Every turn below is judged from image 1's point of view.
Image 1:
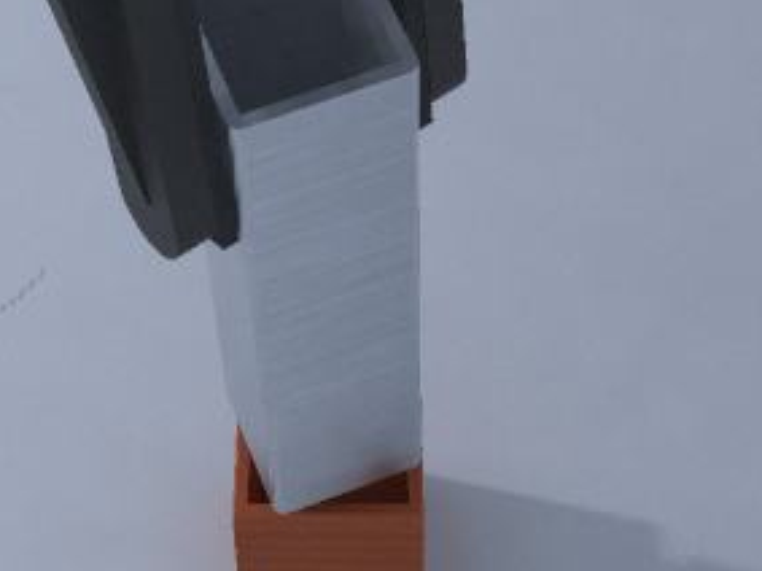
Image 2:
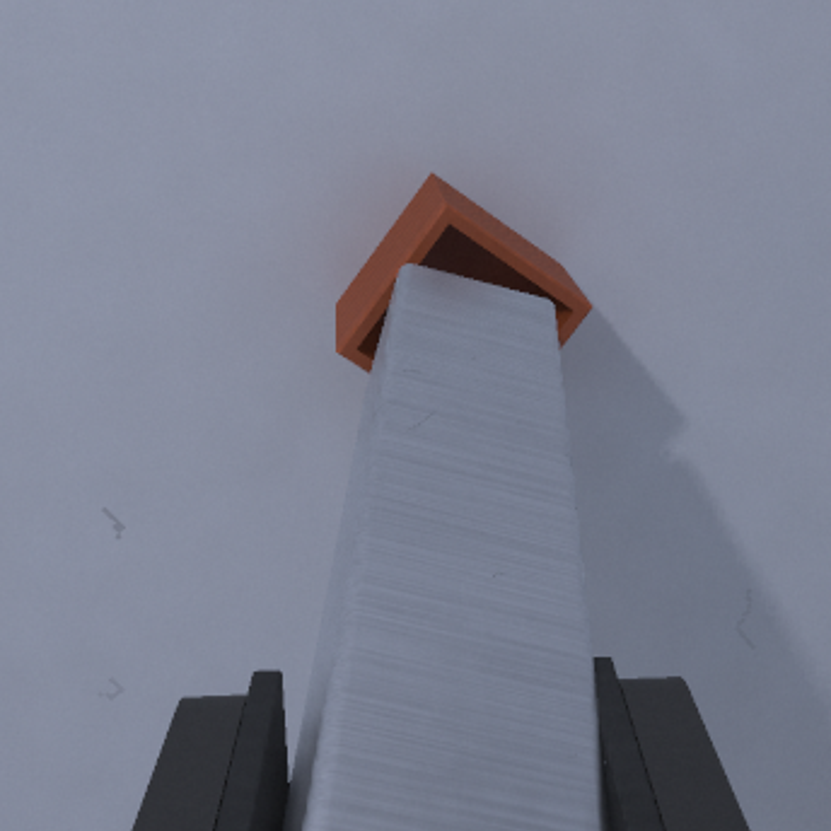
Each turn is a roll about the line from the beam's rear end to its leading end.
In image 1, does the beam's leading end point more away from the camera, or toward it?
Away

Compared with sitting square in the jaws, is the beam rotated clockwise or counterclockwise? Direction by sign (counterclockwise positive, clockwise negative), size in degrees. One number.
-16
